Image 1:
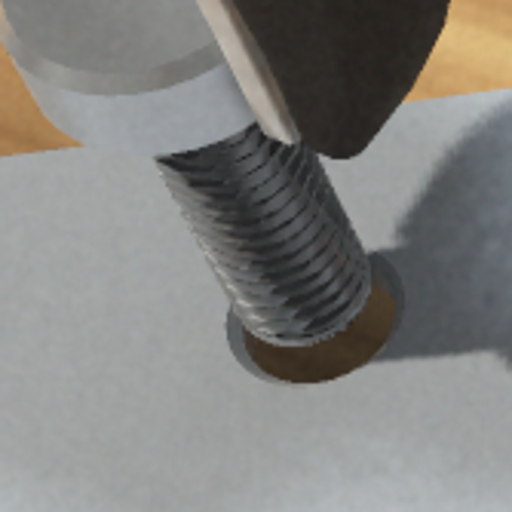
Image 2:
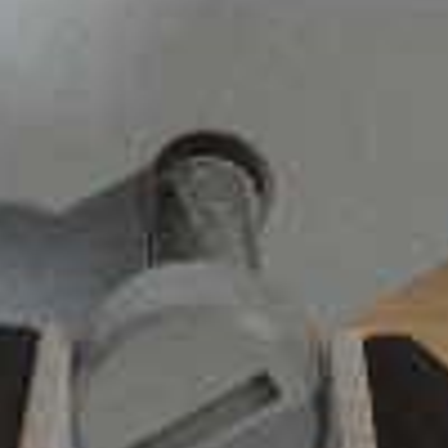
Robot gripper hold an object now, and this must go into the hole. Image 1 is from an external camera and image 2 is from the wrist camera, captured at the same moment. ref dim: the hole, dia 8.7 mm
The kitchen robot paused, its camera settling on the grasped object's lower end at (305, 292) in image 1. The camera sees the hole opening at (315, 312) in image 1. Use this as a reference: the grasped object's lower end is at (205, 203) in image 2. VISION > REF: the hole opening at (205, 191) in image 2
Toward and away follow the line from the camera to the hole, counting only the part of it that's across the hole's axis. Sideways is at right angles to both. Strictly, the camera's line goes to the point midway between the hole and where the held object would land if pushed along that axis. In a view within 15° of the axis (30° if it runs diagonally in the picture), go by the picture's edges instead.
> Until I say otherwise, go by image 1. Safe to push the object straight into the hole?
Yes. It's lined up and straight, so guide it straight in.
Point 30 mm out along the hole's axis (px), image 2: (199, 416)
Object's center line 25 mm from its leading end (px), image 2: (199, 388)
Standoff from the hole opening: 2 mm
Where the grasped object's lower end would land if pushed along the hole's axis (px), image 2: (205, 192)
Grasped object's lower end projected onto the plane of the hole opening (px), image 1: (315, 311)
